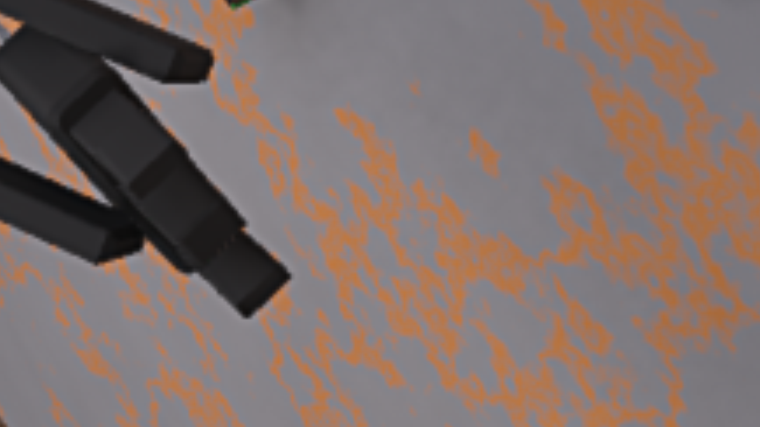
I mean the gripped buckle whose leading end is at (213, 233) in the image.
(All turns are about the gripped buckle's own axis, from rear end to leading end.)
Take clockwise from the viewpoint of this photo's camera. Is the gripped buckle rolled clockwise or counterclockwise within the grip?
clockwise
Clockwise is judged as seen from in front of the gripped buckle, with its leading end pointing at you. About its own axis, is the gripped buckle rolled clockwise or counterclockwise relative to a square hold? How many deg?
clockwise, 29°
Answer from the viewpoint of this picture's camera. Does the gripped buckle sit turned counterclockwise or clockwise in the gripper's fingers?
clockwise
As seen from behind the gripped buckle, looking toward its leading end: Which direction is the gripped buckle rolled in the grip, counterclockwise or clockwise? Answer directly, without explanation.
counterclockwise
